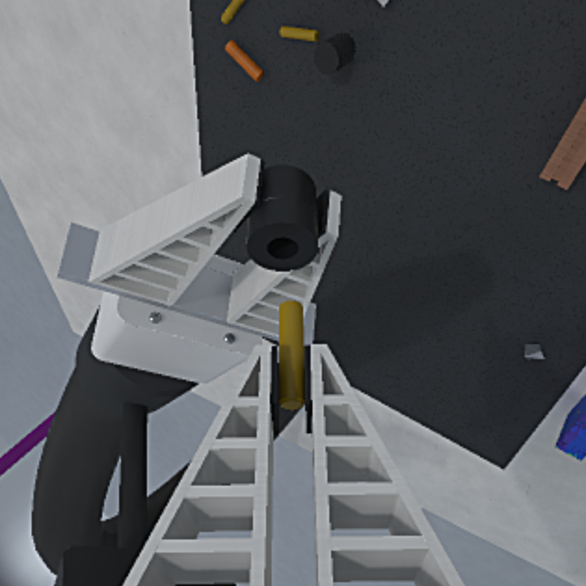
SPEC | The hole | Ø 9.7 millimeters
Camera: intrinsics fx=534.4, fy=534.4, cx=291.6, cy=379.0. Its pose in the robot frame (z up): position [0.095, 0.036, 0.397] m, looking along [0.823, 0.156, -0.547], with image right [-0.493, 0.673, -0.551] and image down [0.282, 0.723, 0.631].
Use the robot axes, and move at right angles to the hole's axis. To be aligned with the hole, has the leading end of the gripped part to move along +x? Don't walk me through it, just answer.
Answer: No
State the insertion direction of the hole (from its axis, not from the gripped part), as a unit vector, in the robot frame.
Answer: [0.14, -0.57, -0.81]
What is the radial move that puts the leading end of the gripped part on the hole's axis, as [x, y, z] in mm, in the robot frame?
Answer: [-3.2, -4.0, 2.3]
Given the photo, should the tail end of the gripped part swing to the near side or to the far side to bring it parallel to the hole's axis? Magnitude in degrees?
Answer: 0°
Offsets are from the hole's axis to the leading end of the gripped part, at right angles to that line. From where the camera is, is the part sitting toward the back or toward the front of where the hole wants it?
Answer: back
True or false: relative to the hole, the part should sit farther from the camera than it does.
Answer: False
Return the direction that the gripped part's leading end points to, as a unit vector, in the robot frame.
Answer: [0.14, -0.57, -0.81]
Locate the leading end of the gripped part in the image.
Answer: (291, 305)
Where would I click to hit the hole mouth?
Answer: (282, 248)
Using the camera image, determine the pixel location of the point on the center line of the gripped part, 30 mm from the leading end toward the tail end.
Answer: (292, 396)
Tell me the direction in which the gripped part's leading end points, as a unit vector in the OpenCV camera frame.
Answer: [-0.01, -0.89, 0.46]
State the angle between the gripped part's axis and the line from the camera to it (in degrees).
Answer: 55°
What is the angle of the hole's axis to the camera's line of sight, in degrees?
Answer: 49°
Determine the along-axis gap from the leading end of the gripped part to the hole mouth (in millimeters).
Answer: 17.4 mm
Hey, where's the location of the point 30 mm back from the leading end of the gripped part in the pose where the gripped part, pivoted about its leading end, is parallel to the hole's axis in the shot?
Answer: (292, 396)
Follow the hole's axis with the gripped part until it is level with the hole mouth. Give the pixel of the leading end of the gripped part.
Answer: (290, 259)
